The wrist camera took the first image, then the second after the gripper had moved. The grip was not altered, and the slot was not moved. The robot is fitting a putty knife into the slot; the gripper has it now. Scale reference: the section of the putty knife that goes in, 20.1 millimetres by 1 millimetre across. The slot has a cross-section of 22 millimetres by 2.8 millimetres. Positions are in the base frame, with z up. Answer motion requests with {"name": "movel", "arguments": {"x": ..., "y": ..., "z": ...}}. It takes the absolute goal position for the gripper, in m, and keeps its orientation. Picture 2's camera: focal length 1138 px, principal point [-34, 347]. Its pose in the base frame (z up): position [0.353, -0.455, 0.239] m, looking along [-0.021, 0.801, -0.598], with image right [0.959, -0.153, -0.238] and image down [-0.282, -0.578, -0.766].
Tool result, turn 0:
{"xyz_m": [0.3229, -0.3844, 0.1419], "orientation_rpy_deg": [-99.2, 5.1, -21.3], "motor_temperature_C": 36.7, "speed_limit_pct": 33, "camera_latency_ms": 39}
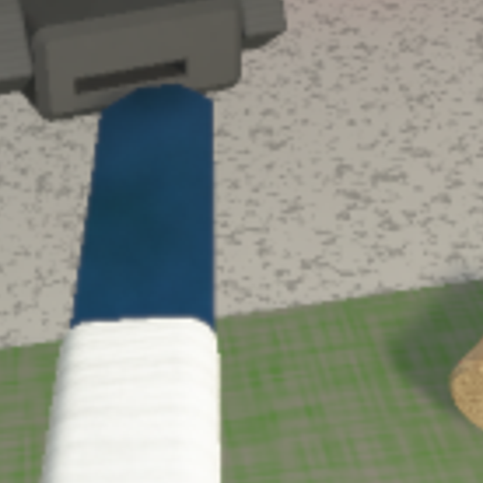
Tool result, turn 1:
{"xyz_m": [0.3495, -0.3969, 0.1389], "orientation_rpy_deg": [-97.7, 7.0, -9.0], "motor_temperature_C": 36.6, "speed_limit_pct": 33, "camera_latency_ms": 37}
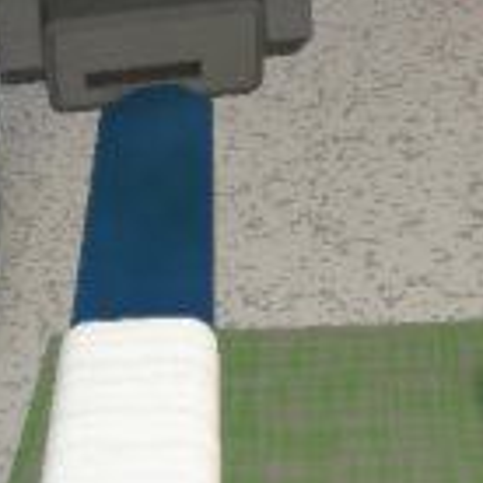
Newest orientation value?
[-97.7, 7.0, -9.0]
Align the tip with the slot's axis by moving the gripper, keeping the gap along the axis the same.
{"name": "movel", "arguments": {"x": 0.3479, "y": -0.3968, "z": 0.1379}}
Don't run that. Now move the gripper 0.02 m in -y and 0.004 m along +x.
{"name": "movel", "arguments": {"x": 0.3535, "y": -0.4169, "z": 0.1389}}
